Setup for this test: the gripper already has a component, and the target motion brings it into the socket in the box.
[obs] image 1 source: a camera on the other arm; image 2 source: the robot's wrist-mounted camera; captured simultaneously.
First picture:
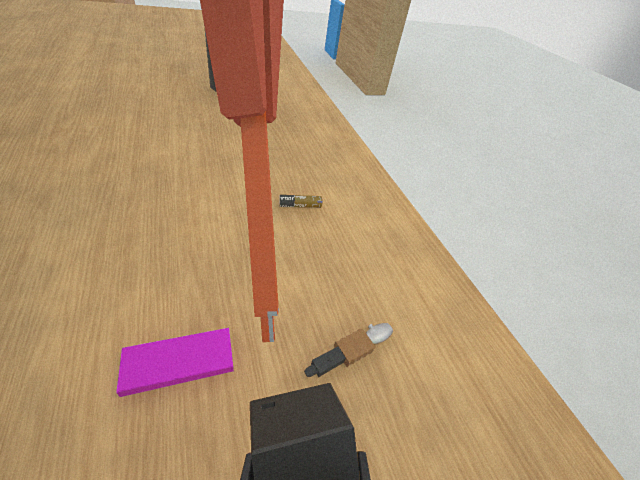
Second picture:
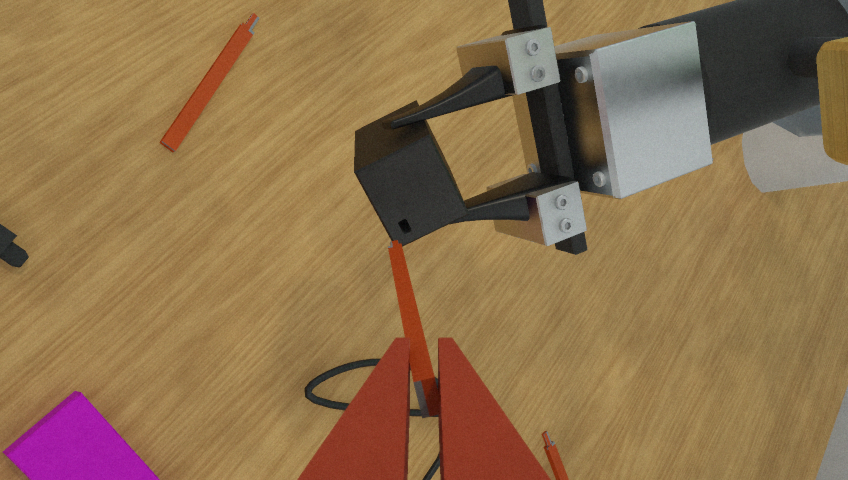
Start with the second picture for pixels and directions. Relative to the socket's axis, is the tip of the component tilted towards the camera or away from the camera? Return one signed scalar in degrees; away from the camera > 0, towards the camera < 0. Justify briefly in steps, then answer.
If it were straight, the component would be seen about 22° from end-on
It's seen about 18° from end-on
Its tail end leans 22 - 18 = 4° towards the camera, so its tip points away from the camera
=> 4
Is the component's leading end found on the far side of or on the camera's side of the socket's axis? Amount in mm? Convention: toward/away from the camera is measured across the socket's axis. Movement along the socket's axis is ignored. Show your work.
The second picture: tip at (395,247), socket at (404,226)
The first picture: tip at (268,340), socket at (268,405)
Let g be the gap along the axis, d the offset away from the second picture's camera, and s the offset to the right in the second picture
s ≈ -3.5 mm
In the second picture it looks 5.1 mm out along the axis: 0.35 g + 0.94 d + 0.02 s = 5.1
In the first picture it looks 17.9 mm out along the axis: 0.87 g + 0.16 d - 0.47 s = 17.9
Solving: g = 19.0 mm, d = -1.6 mm
=> Camera's side, 1.6 mm
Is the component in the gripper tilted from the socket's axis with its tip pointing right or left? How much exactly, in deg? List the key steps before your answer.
Tip at (395,247)
50 mm back along its center line: (411,321)
If it were straight, that would be at (405,335)
The difference has a component of 7.7 px right
At about 4.83 px/mm, that's 7.7 / 4.83 = 1.6 mm
Its tail end leans asin(1.6 / 50) = 2° that way, so its tip points left
=> Left, 2°
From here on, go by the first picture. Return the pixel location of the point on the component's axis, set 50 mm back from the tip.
(257,180)
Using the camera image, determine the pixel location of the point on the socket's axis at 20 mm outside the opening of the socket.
(260,342)
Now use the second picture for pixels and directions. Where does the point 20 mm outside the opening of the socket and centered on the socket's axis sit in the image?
(409,251)
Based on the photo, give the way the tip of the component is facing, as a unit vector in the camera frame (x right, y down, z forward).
[-0.10, -0.30, 0.95]
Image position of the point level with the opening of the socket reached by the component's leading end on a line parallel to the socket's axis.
(392,223)
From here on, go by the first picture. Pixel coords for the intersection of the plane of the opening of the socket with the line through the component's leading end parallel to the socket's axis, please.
(275,398)
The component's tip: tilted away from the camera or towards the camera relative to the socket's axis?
Away
